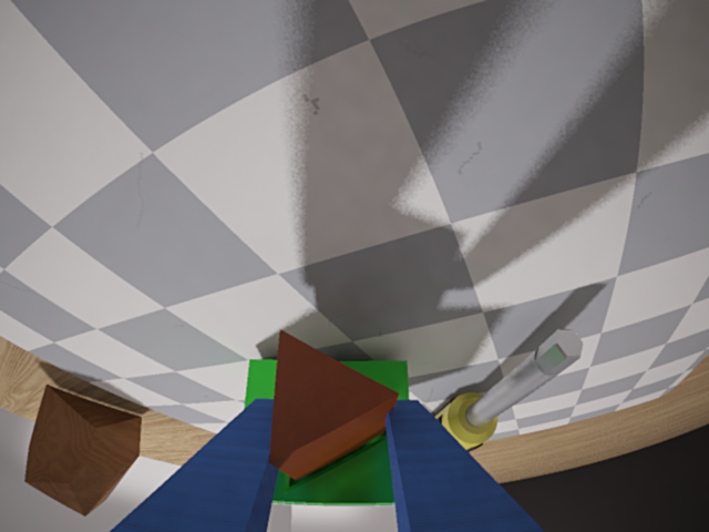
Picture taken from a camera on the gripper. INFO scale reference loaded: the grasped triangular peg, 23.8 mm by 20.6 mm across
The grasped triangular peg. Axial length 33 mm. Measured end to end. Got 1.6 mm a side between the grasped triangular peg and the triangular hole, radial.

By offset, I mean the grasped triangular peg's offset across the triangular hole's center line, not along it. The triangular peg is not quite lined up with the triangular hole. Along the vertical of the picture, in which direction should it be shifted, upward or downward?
Upward

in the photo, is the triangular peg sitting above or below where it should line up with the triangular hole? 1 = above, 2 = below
2

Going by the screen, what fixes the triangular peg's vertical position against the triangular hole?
Bring it higher
